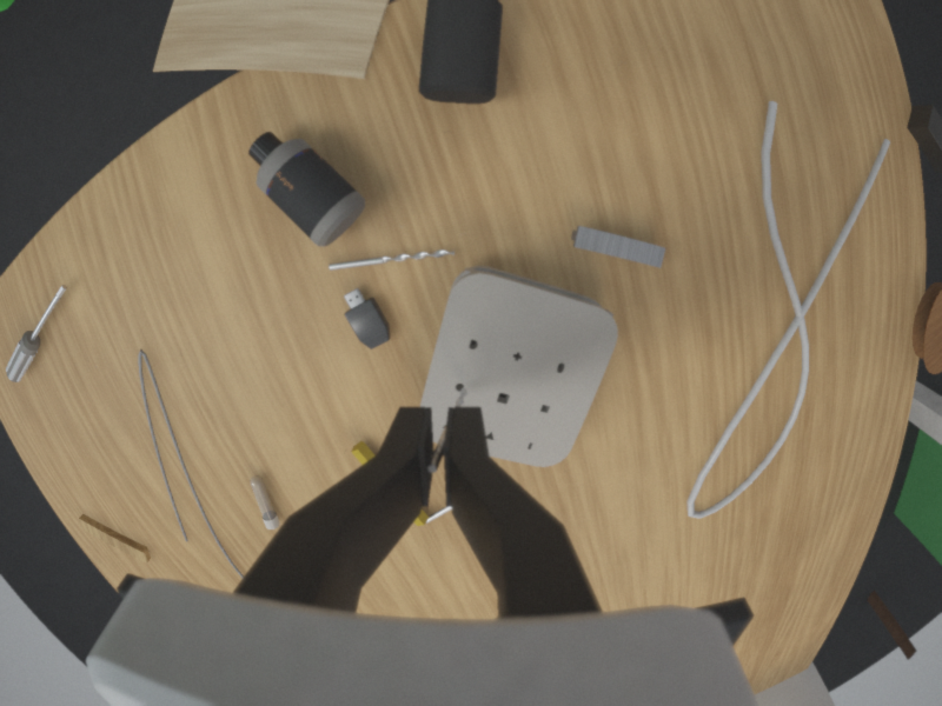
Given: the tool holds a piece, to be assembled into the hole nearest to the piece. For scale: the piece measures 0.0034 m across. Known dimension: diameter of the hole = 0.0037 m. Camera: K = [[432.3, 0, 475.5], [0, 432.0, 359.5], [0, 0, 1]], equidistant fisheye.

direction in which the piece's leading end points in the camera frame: [0.16, -0.36, 0.92]
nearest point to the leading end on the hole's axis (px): x=459, y=390
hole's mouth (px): x=459, y=387
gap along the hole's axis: 3.0 mm
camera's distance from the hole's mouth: 18.7 cm
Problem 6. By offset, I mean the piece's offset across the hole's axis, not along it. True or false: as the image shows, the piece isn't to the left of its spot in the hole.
True
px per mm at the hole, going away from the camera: 2.1
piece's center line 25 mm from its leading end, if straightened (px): x=463, y=420
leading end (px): x=465, y=391
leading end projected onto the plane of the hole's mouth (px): x=465, y=388
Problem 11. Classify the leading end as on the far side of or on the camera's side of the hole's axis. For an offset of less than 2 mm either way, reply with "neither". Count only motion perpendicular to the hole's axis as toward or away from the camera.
neither
